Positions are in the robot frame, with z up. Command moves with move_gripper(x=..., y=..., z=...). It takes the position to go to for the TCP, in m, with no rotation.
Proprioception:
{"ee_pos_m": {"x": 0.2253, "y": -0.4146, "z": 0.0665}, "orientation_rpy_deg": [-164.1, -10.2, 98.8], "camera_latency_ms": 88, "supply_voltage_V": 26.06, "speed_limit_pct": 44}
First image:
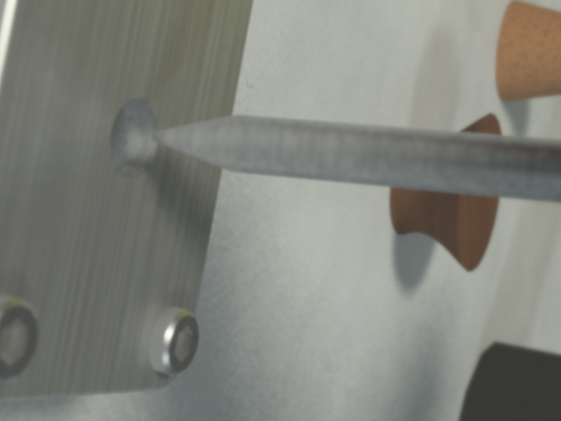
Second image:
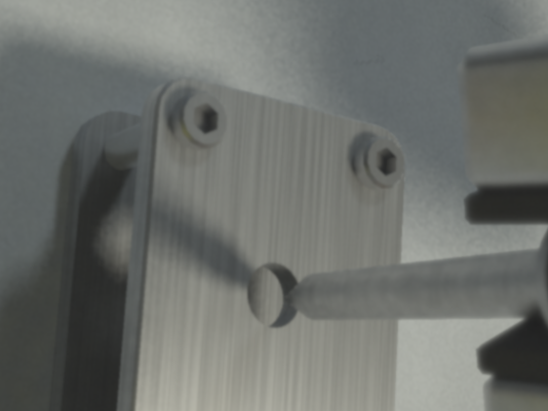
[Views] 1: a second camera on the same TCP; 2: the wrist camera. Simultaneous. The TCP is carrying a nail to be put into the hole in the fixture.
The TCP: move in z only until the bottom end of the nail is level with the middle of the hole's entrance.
move_gripper(x=0.2253, y=-0.4146, z=0.0642)
